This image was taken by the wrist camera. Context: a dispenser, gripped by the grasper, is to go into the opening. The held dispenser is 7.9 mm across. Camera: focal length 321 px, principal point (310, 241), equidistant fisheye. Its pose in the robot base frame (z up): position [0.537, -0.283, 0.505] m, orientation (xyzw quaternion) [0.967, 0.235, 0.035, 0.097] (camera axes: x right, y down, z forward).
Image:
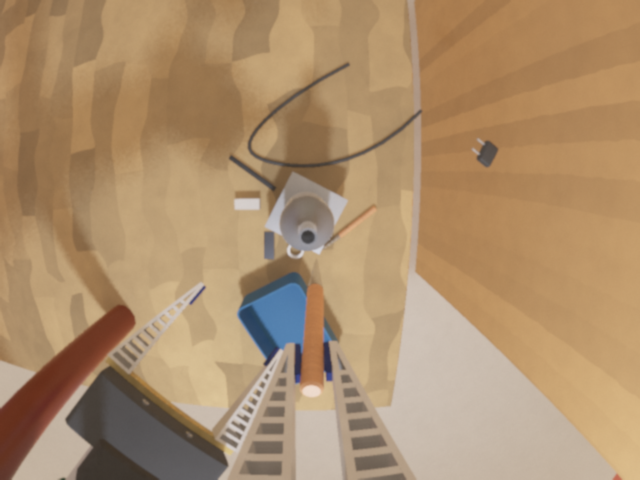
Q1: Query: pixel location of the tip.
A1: (316, 259)

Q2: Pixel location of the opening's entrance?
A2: (307, 237)

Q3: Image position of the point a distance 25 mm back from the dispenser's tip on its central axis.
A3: (315, 280)

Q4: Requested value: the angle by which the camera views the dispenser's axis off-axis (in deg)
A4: 25.5

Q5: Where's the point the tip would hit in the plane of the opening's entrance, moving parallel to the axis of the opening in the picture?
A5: (313, 238)

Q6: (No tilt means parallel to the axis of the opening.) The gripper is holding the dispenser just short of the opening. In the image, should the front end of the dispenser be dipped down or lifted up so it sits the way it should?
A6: down

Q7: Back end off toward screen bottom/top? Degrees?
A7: Toward screen bottom, 10.4°

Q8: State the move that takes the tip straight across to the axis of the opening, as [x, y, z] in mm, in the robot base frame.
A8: [-4.2, -0.7, 0.0]

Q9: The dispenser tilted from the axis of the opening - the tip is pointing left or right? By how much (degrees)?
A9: 3.1° right

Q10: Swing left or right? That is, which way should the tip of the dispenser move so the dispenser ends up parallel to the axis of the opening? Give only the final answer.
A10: Left

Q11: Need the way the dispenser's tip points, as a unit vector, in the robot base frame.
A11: [-0.04, 0.18, -0.98]

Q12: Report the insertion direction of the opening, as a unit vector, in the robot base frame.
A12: [0.00, 0.00, -1.00]

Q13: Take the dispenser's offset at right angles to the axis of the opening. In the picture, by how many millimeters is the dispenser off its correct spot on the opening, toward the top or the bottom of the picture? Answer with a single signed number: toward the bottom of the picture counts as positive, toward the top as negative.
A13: +1 mm

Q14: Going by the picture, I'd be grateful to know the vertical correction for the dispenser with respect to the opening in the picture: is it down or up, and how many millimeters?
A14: Up, 1 mm

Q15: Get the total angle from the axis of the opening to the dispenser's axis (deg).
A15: 10.8
